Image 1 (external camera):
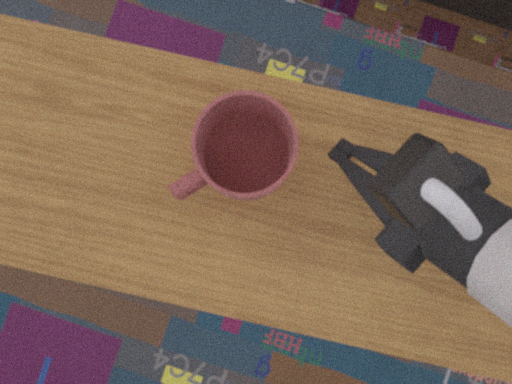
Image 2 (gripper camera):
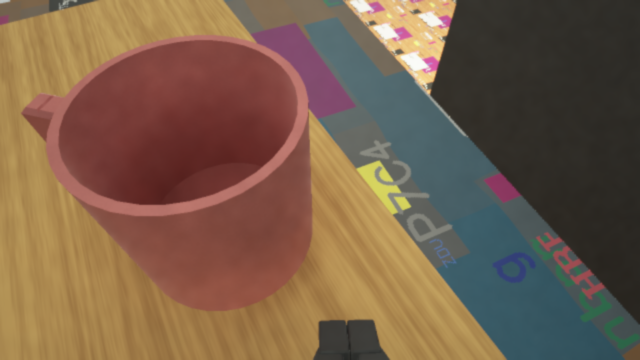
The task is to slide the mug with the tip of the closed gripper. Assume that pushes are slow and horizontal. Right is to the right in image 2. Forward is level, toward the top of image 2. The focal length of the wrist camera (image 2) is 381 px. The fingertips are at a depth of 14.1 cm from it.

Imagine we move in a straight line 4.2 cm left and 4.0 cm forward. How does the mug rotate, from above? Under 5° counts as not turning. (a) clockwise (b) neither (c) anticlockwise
b
